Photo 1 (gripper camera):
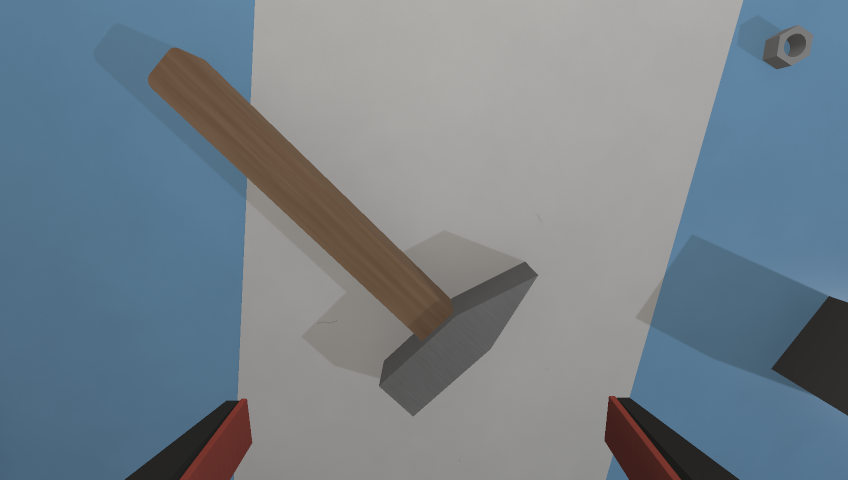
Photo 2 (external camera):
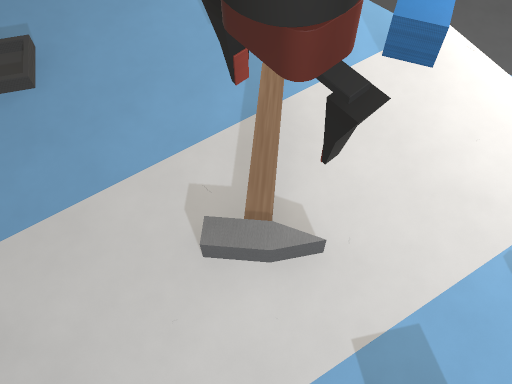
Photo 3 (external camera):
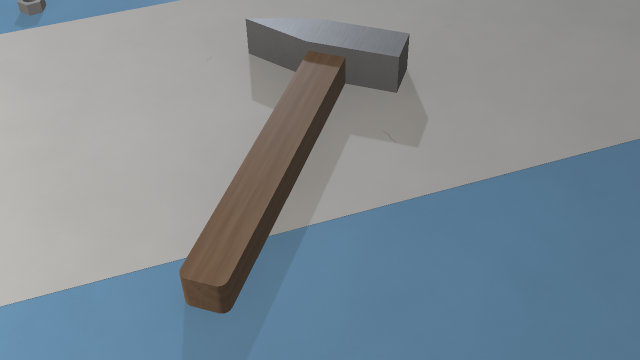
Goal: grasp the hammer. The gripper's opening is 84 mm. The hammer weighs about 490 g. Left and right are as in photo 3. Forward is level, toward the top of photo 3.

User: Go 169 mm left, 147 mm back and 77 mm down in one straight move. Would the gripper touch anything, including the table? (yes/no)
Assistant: no
